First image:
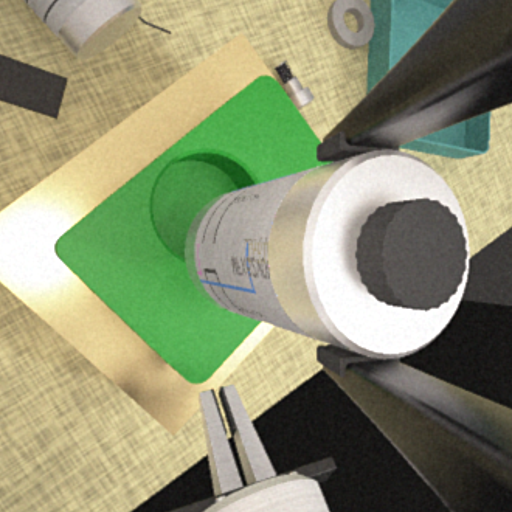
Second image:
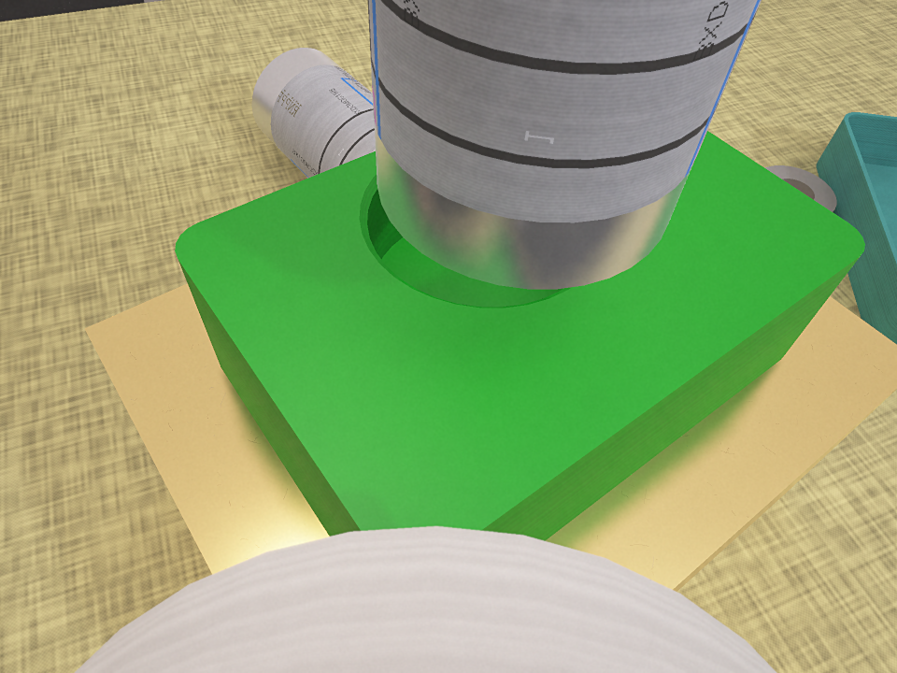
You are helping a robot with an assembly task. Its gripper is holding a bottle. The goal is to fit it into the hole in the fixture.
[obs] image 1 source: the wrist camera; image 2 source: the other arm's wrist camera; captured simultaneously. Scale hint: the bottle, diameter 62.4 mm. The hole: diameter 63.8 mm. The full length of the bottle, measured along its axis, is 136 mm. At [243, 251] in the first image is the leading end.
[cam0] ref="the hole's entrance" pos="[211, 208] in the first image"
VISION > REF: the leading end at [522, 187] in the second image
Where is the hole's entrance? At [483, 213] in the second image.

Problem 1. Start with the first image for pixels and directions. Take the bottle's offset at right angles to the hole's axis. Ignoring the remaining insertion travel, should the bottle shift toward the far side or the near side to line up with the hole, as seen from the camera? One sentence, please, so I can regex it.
It should shift toward the near side.
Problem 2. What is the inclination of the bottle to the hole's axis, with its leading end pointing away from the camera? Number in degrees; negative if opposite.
0
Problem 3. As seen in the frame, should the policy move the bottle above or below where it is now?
Above
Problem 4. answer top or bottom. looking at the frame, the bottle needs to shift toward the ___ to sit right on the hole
top
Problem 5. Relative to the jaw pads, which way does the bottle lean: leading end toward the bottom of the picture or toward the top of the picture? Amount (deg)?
0°
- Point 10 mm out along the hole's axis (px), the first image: [217, 207]
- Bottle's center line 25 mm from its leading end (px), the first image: [263, 252]
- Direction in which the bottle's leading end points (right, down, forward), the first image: [-0.49, 0.00, 0.87]
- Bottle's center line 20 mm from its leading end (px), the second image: [536, 105]
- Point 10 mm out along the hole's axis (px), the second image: [487, 184]
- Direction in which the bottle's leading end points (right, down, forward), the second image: [-0.05, 0.61, 0.79]
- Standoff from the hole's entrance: 30.1 mm
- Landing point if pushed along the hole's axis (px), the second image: [506, 280]
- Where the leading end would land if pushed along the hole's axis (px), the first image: [224, 251]
